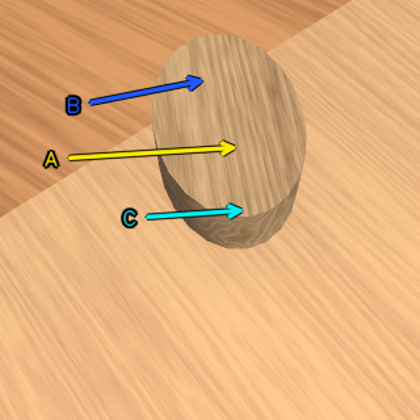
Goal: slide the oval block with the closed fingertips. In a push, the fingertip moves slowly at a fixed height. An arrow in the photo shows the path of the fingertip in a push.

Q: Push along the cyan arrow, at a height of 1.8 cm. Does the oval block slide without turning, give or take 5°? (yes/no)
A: no
